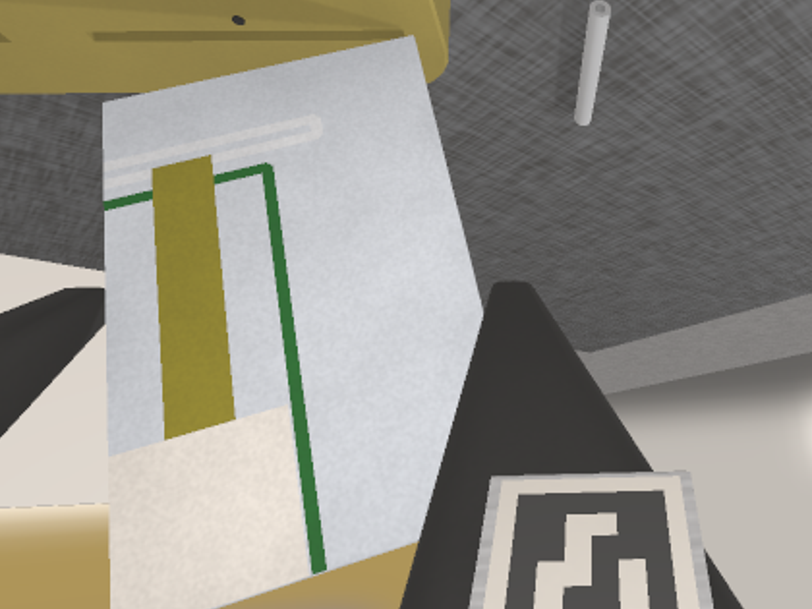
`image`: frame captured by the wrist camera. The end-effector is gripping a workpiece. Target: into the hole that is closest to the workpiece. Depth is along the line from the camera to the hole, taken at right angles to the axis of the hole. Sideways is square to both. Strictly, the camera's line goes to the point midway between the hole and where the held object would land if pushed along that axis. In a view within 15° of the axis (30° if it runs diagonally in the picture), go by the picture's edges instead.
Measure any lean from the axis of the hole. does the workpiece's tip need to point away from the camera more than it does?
no
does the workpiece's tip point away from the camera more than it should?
yes
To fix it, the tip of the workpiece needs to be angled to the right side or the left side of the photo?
It needs to be angled to the right side.
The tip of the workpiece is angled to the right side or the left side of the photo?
It is angled to the left side.
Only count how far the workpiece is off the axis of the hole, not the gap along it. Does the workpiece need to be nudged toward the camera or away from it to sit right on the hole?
Away from it
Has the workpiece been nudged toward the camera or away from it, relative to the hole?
Toward it
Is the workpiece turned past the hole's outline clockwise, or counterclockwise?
counterclockwise
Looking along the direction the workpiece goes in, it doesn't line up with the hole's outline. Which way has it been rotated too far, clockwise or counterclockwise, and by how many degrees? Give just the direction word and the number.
counterclockwise 2
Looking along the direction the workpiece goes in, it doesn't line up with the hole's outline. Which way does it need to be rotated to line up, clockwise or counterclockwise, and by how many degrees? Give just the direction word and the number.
clockwise 2
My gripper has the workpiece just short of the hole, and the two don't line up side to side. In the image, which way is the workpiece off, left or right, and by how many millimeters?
Right, 2.9 mm
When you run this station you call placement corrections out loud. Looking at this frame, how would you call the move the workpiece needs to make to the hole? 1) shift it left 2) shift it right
1
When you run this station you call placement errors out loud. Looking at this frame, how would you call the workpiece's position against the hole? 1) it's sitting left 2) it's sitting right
2
